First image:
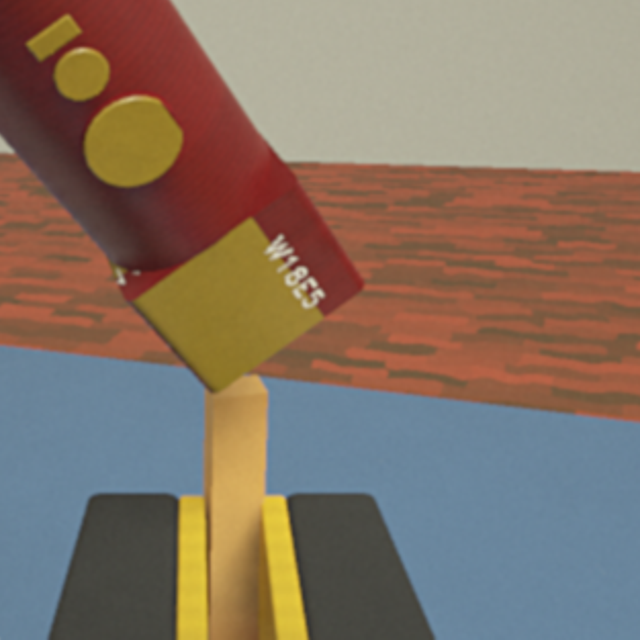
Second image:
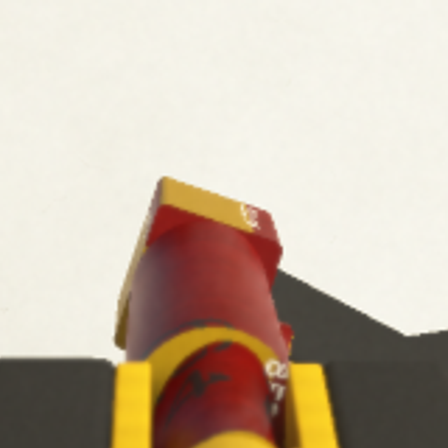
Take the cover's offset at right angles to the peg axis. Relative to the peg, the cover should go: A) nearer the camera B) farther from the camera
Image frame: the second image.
B

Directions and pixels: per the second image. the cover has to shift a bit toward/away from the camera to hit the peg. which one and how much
away, 1.3 mm

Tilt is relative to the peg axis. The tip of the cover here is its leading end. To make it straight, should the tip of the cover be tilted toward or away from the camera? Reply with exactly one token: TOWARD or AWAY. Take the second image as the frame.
TOWARD

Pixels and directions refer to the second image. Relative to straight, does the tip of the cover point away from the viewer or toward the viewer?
away

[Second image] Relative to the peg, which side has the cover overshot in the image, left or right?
Right
